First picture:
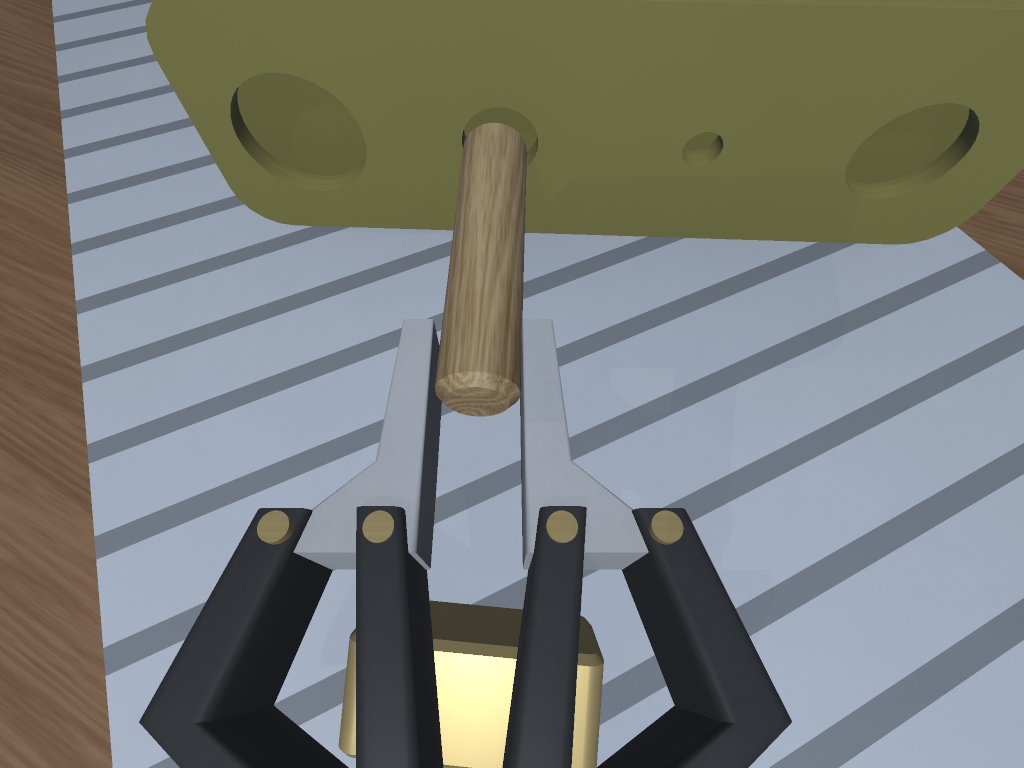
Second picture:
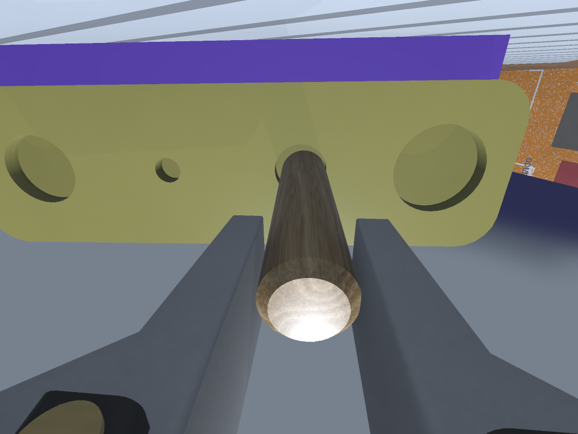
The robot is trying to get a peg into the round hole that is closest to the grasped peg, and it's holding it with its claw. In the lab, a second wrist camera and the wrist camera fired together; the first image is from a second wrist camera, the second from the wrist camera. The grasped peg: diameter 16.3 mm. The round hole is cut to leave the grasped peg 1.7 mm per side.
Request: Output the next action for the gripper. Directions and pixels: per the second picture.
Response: It's lined up and straight, so guide it straight in.
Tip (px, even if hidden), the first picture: (495, 147)
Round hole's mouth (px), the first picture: (499, 143)
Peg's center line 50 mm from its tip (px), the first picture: (484, 301)
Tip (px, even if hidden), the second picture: (303, 170)
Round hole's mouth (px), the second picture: (300, 170)
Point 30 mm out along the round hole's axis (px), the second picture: (301, 199)
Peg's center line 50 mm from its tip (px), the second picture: (305, 234)
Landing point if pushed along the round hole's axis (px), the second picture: (303, 169)
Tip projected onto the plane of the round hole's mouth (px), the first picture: (495, 144)
